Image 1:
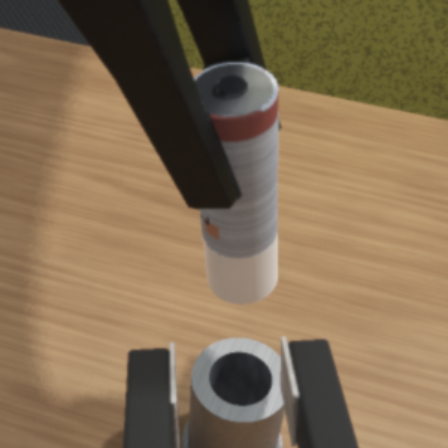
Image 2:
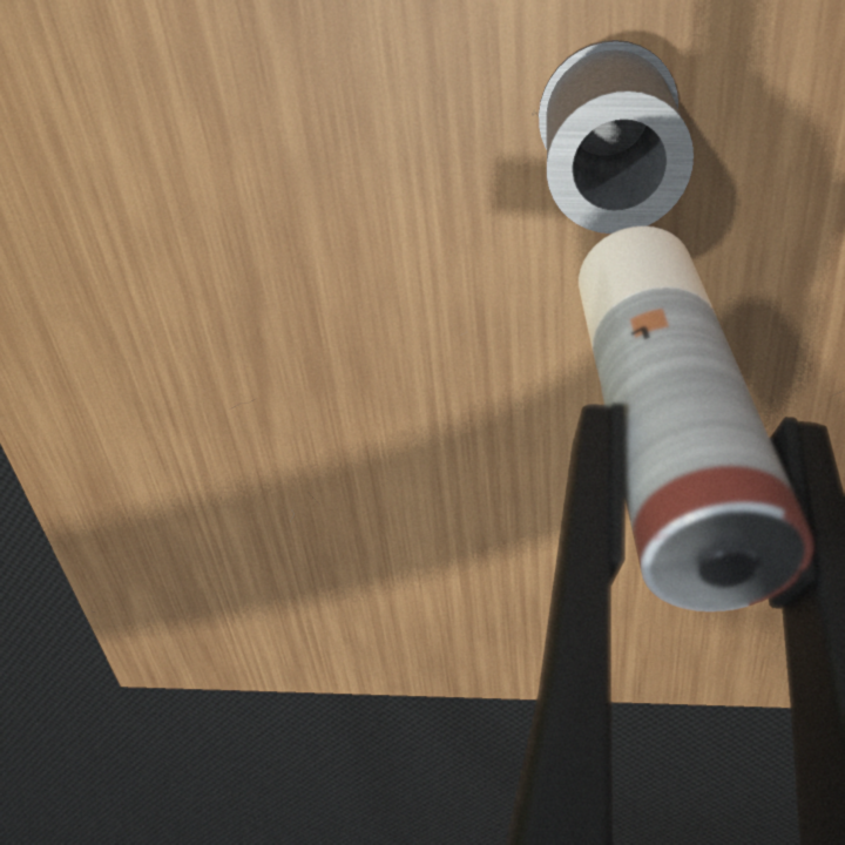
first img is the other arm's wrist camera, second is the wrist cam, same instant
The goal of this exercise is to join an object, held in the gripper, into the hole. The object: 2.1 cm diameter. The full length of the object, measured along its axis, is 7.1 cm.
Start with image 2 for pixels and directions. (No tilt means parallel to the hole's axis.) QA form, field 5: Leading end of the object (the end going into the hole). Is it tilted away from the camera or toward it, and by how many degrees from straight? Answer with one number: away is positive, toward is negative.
-6°
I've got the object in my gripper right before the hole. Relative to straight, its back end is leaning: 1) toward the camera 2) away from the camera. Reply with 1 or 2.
2
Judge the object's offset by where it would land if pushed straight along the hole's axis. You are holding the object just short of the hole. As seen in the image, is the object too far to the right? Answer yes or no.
No
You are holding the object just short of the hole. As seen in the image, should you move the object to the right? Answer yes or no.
Yes
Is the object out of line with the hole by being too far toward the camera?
No
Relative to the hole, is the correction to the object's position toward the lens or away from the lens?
Toward the lens
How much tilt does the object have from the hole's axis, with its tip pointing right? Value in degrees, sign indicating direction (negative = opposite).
-3
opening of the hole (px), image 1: (240, 378)
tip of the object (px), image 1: (242, 276)
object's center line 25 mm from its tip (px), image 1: (239, 220)
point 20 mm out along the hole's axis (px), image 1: (245, 343)
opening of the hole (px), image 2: (619, 166)
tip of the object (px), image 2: (634, 275)
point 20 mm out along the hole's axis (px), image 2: (625, 197)
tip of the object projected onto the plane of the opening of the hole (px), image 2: (615, 182)
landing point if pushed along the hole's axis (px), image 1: (230, 373)
